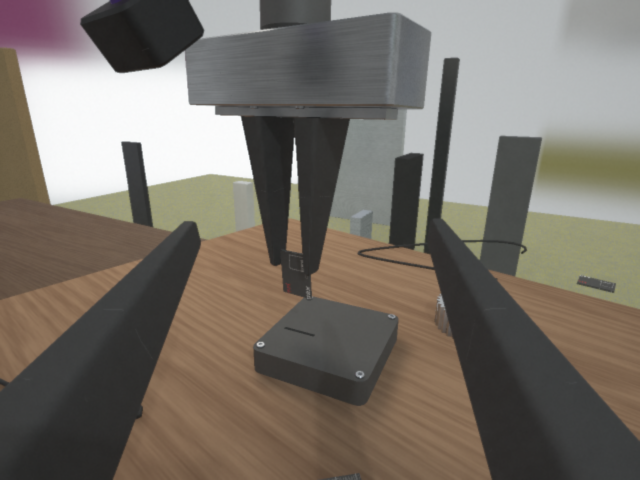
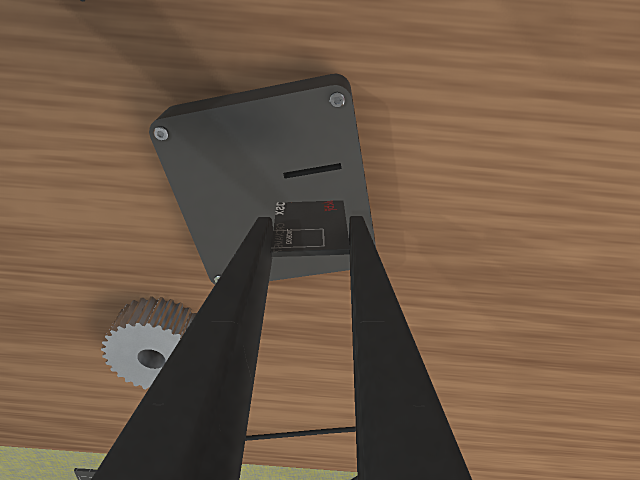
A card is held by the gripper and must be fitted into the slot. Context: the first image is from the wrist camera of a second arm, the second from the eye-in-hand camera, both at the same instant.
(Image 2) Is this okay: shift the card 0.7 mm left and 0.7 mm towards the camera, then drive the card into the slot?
No. That move goes the wrong way. Swing the card's rear end 3° left, pivoting on its leading end. Turn it 10° counterclockwise, as seen from its rear end. Move the card 0.7 mm left and 0.7 mm away from the camera. Then push it straight in.
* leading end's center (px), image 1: [297, 295]
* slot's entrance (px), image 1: [299, 331]
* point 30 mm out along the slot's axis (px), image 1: [298, 294]
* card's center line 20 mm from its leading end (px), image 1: [295, 268]
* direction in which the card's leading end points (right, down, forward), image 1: [0.04, 0.95, 0.31]
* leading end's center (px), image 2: [310, 203]
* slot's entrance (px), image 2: [312, 170]
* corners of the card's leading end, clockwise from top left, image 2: [276, 202], [343, 200], [343, 205], [277, 207]
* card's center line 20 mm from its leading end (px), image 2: [310, 232]
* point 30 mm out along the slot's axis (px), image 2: [308, 205]
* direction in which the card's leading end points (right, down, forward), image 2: [-0.02, -0.54, 0.84]
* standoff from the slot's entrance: 29.8 mm
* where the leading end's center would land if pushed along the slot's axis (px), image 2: [314, 169]
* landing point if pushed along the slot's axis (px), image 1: [297, 331]
